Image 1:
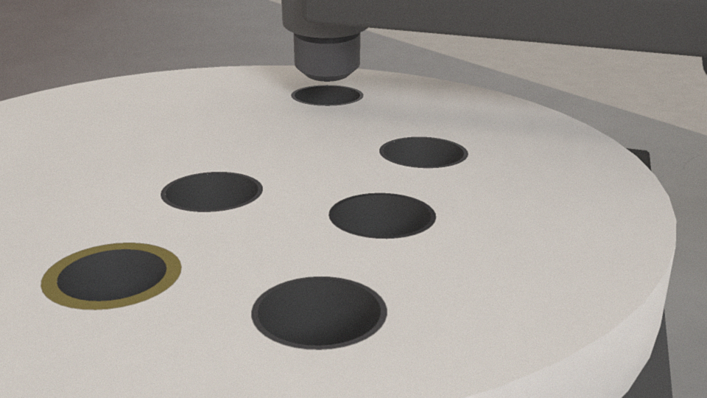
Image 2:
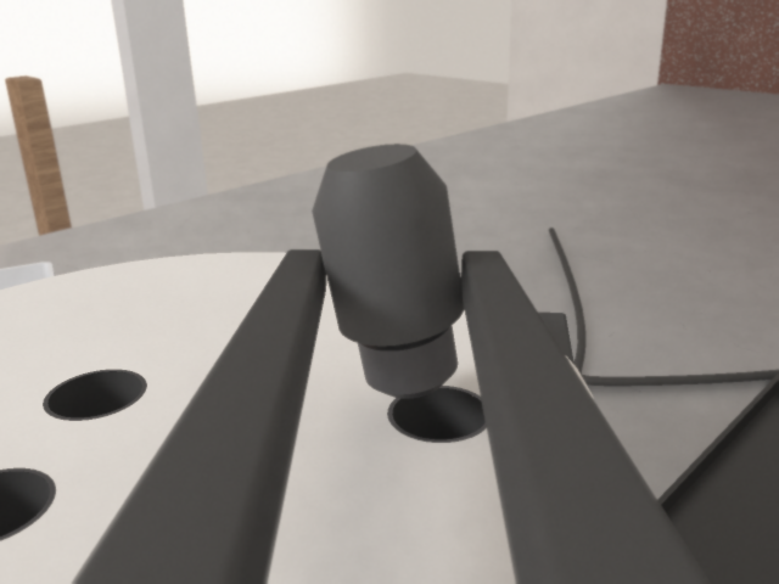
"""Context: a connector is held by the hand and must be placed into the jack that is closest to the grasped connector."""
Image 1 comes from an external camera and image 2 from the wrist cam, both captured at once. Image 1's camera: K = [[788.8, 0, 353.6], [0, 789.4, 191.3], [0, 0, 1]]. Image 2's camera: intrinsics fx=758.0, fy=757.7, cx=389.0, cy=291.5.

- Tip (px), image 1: (327, 72)
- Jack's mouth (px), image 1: (327, 95)
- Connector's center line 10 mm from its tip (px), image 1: (327, 36)
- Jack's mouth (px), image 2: (439, 412)
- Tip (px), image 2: (413, 380)
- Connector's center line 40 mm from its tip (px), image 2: (374, 173)
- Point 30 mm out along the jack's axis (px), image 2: (440, 266)
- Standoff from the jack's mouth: 7.8 mm
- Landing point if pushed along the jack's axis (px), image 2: (413, 416)
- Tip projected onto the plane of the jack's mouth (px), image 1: (327, 100)

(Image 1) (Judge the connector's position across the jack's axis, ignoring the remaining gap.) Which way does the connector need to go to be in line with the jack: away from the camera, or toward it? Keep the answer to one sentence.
It needs to go away from the camera.

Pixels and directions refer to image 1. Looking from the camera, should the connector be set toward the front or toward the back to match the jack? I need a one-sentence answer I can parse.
It should be set toward the back.

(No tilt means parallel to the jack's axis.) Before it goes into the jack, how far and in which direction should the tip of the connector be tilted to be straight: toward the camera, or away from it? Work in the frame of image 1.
9° toward the camera

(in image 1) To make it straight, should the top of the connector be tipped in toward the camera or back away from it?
It should be tipped 9 degrees back away from the camera.
